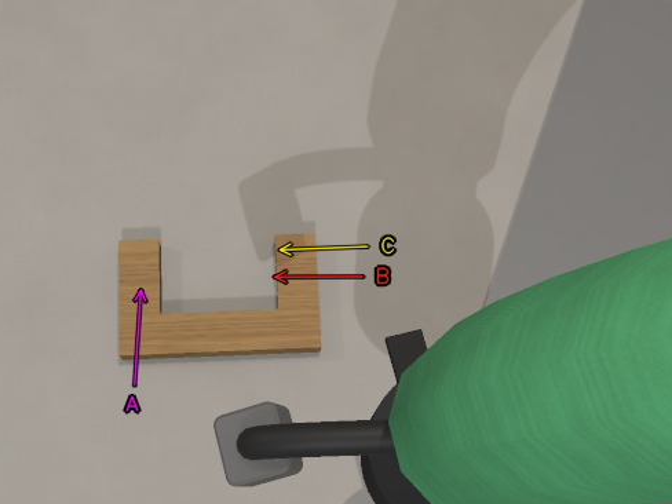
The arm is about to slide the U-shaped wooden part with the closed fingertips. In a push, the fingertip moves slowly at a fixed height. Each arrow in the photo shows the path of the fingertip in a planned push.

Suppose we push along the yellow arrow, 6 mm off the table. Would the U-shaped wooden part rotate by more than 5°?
Yes.
